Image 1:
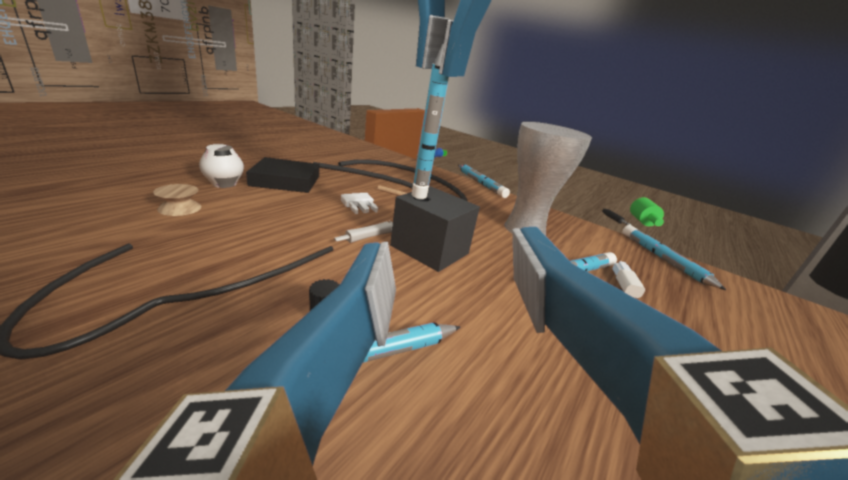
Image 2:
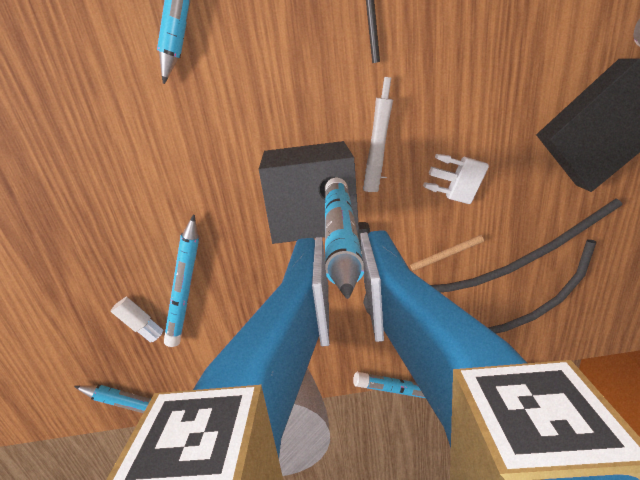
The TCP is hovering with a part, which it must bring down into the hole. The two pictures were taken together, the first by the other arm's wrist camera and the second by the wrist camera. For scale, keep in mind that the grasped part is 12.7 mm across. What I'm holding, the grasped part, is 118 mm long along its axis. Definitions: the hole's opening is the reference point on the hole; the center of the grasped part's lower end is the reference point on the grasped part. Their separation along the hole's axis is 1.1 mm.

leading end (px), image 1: [419, 195]
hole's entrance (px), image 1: [421, 198]
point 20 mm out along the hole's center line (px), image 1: [425, 175]
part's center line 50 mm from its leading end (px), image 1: [429, 137]
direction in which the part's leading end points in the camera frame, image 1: [-0.17, 0.82, 0.55]
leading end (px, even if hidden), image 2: [336, 188]
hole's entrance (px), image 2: [331, 189]
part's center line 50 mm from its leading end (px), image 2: [339, 216]
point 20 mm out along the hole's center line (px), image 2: [335, 201]
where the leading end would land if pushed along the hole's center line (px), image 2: [336, 187]
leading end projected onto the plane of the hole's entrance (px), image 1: [418, 197]

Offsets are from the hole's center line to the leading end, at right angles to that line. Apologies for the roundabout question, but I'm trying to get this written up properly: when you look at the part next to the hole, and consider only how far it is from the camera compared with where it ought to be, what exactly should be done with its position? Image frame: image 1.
Move it closer to the camera

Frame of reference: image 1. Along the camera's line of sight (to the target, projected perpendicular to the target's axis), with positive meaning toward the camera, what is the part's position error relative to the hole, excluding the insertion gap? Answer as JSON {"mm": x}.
{"mm": -1}

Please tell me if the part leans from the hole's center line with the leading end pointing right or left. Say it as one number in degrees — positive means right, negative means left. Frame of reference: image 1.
-1

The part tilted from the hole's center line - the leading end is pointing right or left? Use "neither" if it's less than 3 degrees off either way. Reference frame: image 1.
neither

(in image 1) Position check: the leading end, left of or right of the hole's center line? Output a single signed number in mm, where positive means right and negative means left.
-3

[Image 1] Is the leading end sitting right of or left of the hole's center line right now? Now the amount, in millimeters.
left, 3 mm

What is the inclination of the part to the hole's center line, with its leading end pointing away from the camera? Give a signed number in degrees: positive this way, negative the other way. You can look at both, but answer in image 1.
6
